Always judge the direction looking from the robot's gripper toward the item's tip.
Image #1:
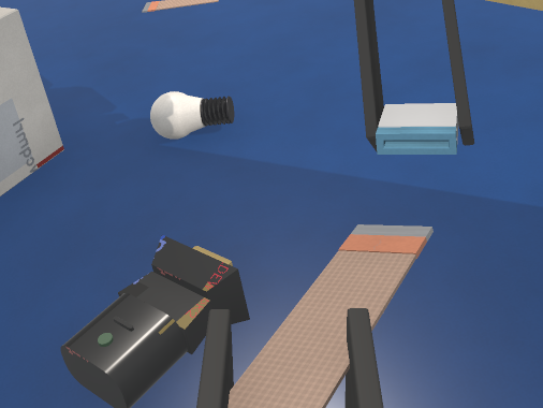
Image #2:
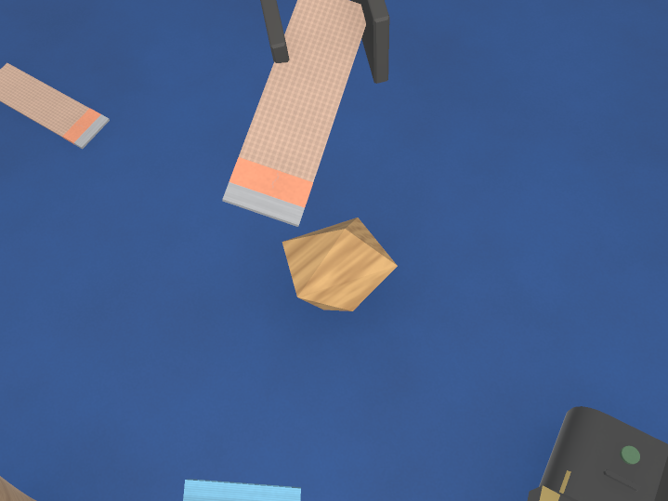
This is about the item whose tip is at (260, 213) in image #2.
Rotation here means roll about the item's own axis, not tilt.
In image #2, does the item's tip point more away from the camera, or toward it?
Toward
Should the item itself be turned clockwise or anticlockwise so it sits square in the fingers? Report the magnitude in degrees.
Clockwise, 15 degrees
